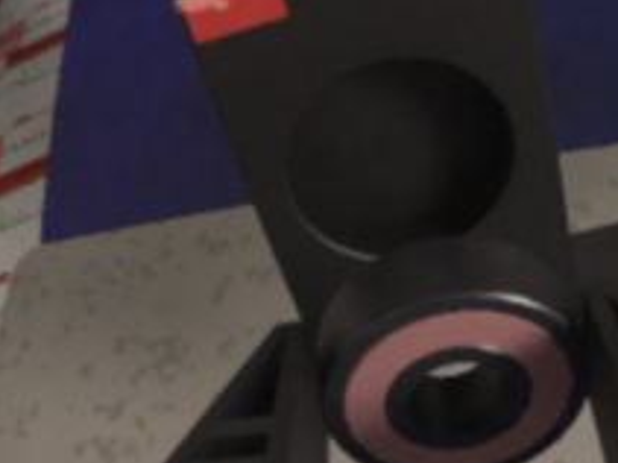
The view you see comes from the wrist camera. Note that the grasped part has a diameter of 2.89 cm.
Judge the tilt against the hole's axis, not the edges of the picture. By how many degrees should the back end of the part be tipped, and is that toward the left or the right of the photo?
3°, toward the right.
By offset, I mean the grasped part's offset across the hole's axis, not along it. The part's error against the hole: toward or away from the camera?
Away
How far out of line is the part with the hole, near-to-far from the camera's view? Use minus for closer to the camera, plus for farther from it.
+9 mm
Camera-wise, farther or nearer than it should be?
Farther
